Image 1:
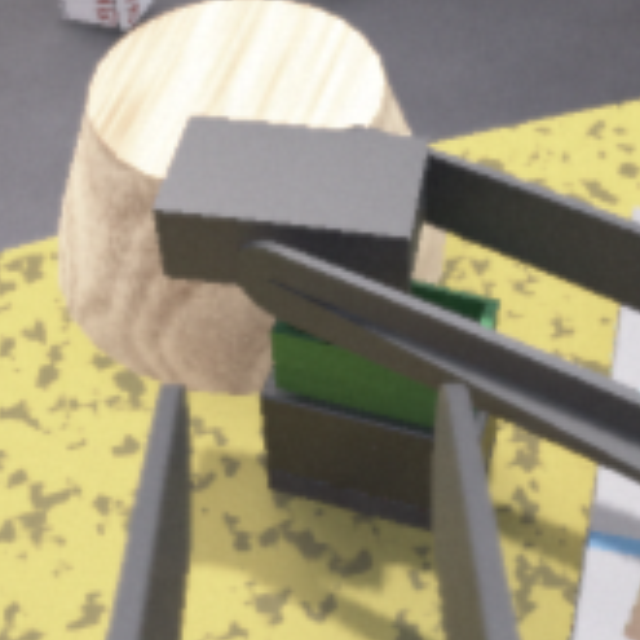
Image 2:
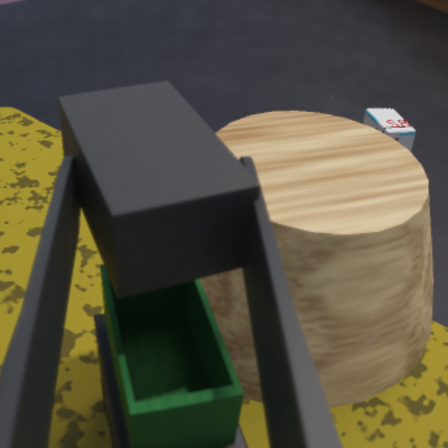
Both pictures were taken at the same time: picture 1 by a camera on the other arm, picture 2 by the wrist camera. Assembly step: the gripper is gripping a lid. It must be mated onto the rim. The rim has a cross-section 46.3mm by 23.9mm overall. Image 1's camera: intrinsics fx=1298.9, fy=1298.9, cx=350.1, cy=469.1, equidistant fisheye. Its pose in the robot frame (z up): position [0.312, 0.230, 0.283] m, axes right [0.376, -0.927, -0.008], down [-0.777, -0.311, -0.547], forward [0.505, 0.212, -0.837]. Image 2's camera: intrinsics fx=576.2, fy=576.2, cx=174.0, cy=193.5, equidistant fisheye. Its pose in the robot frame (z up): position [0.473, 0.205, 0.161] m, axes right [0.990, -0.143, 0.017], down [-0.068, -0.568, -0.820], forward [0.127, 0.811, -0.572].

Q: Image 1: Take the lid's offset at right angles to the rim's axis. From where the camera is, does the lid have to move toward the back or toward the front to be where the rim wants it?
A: front
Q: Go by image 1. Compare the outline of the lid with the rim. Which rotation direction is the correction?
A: Clockwise
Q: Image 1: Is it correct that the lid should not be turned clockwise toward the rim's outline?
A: No
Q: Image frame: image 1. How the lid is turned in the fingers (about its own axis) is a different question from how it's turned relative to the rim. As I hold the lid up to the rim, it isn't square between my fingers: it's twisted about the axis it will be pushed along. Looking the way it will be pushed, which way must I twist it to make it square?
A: Clockwise
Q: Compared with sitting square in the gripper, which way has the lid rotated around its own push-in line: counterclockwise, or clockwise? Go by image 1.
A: It has rotated counterclockwise, by 19 degrees.
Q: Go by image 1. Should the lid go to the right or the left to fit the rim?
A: It should go to the right.
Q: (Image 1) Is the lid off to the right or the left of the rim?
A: It's off to the left.
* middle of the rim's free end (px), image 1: [386, 314]
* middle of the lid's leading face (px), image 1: [297, 242]
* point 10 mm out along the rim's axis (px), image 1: [387, 285]
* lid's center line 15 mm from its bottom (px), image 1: [294, 192]
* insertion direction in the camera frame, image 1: [0.01, 0.55, 0.84]
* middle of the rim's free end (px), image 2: [164, 323]
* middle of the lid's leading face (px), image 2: [146, 211]
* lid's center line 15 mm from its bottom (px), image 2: [145, 157]
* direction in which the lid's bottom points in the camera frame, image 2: [-0.02, 0.82, 0.57]
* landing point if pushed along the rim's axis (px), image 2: [147, 266]
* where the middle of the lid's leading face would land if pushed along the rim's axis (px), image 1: [300, 295]
